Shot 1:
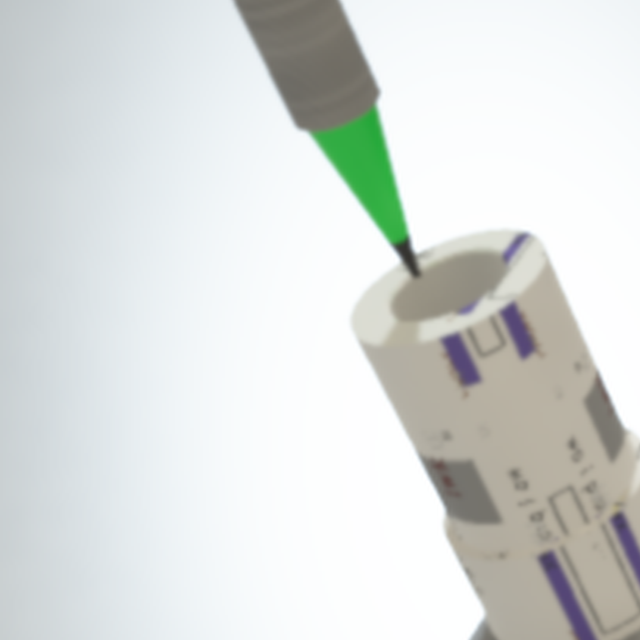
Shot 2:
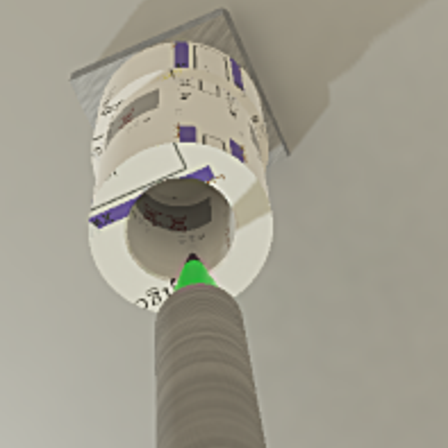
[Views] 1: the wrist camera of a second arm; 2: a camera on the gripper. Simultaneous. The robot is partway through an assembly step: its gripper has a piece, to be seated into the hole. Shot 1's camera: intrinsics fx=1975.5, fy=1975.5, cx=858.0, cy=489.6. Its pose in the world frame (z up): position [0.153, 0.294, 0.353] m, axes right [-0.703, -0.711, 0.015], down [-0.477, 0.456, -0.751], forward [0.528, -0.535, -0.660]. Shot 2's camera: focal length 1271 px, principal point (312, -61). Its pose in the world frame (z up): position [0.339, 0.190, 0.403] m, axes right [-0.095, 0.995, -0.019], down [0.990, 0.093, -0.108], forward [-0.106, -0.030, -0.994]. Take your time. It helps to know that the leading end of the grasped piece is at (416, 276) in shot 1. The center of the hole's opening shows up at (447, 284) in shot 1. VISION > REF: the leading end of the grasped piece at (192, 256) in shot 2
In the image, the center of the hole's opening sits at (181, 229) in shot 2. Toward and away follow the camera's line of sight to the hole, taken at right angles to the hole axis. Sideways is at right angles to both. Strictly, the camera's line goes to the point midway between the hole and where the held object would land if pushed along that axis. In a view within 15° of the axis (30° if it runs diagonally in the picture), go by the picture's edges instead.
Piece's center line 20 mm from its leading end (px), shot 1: (363, 163)
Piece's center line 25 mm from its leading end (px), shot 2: (197, 313)
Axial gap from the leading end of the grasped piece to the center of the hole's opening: 2.0 mm
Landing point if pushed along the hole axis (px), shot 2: (192, 251)
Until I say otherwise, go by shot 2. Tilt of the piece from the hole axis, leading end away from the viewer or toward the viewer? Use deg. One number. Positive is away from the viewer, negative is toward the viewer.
4
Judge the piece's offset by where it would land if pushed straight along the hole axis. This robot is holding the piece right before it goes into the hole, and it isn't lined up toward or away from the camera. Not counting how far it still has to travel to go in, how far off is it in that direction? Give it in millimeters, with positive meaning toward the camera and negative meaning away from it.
-4.2 mm
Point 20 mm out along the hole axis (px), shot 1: (392, 168)
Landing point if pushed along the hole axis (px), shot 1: (422, 287)
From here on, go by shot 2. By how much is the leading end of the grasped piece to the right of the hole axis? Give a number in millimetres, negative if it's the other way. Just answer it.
1.8
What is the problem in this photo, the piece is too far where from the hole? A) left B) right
B
